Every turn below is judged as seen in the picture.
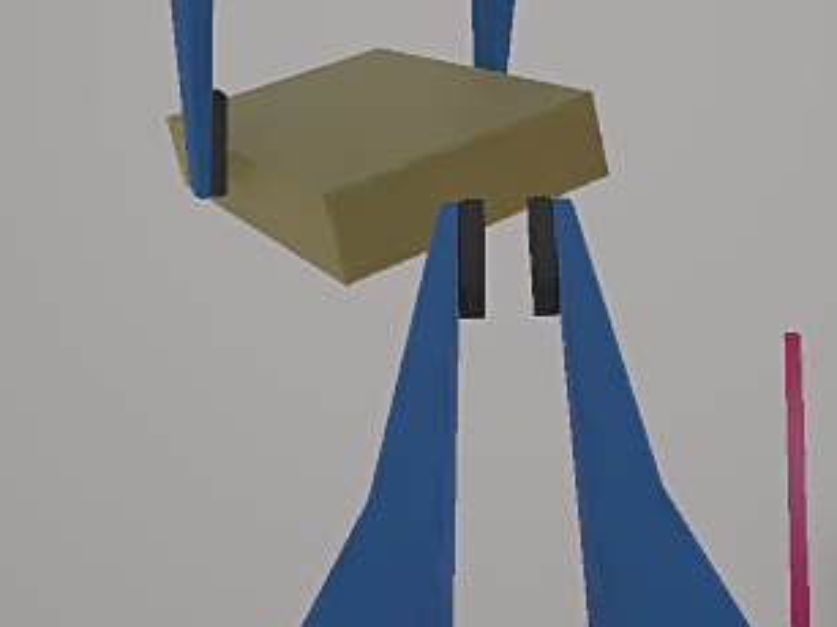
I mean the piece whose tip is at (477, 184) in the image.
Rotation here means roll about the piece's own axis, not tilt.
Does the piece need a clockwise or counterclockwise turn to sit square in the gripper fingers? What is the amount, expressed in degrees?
clockwise, 15 degrees
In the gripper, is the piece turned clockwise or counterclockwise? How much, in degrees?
counterclockwise, 15 degrees
